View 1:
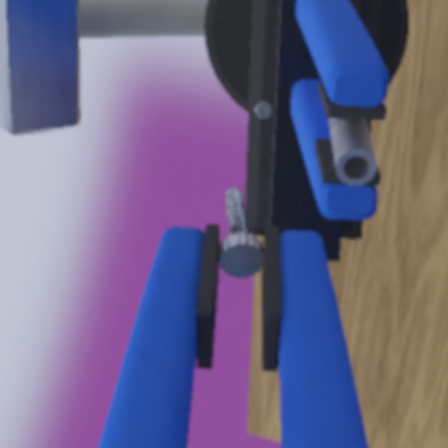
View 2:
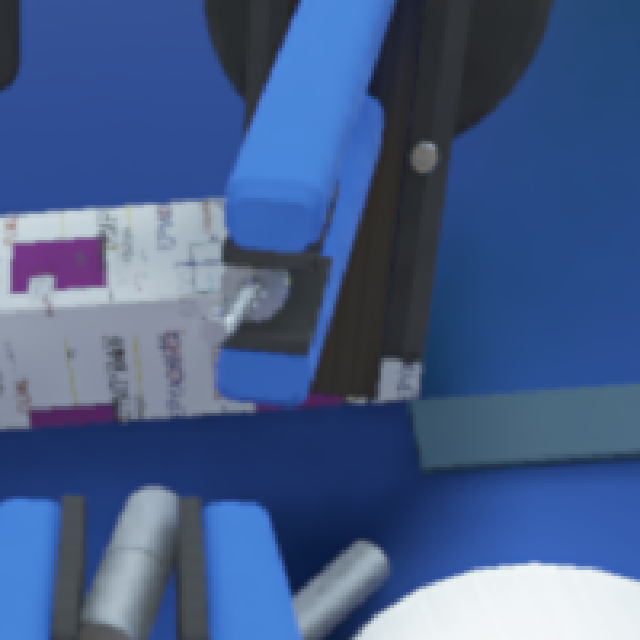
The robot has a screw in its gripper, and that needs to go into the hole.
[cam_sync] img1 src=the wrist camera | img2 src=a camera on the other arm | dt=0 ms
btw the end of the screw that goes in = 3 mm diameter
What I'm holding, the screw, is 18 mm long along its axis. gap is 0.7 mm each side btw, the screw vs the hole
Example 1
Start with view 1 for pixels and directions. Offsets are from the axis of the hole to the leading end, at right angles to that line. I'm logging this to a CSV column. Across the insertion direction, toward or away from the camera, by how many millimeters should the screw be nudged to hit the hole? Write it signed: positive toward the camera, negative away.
2
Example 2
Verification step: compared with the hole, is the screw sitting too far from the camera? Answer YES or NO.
YES
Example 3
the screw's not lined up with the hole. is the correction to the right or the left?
to the right
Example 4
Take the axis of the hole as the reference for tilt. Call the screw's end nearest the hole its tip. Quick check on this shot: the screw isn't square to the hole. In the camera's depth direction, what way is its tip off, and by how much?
Toward the camera, 7.3°
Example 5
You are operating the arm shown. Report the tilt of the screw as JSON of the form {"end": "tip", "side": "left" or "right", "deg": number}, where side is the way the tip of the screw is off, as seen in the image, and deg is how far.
{"end": "tip", "side": "left", "deg": 4.6}
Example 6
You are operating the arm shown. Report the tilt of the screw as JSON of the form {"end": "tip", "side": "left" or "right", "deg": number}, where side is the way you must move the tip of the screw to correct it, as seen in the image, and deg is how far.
{"end": "tip", "side": "right", "deg": 4.6}
